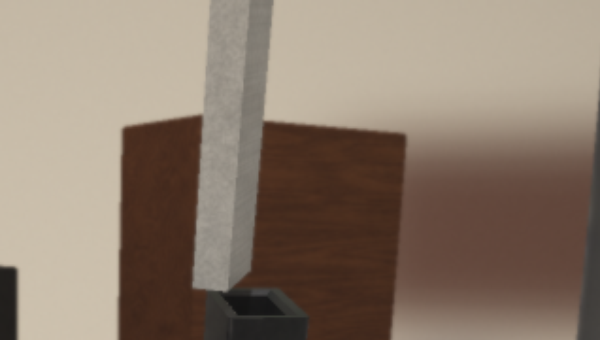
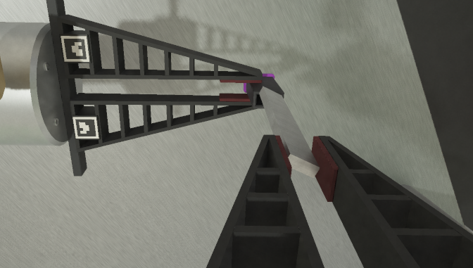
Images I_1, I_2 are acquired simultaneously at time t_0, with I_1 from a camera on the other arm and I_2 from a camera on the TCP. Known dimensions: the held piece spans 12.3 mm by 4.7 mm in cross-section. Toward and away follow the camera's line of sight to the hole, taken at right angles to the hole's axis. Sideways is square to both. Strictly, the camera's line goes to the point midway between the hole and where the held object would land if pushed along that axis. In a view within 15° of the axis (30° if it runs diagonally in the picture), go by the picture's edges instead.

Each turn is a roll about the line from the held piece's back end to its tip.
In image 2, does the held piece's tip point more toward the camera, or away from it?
away
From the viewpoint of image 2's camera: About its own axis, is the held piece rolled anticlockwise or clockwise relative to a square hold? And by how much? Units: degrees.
clockwise, 25.0°
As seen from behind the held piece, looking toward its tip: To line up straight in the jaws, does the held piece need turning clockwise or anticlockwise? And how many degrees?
anticlockwise, 25.0°
